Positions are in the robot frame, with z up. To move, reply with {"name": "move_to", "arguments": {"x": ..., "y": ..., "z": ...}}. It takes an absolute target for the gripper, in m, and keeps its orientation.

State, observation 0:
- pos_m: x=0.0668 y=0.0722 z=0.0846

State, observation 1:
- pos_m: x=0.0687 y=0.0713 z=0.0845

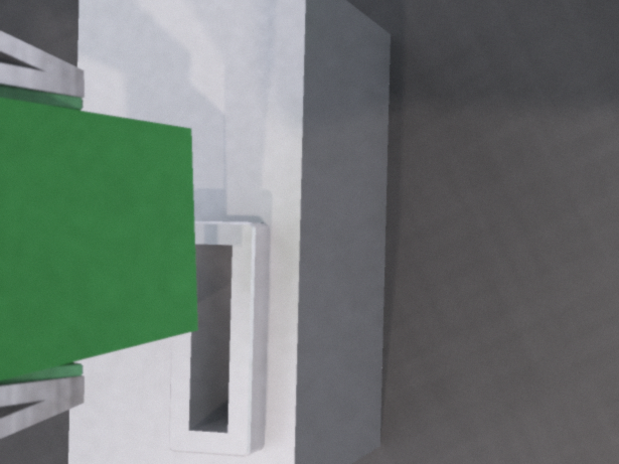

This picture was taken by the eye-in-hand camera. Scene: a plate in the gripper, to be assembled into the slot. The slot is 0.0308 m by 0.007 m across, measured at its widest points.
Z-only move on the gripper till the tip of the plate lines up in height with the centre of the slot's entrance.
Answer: {"name": "move_to", "arguments": {"x": 0.0687, "y": 0.0713, "z": 0.0726}}

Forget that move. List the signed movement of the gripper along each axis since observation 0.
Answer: x=0.0019 y=-0.0009 z=-0.0001

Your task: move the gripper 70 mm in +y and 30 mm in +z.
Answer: {"name": "move_to", "arguments": {"x": 0.0687, "y": 0.1413, "z": 0.1145}}
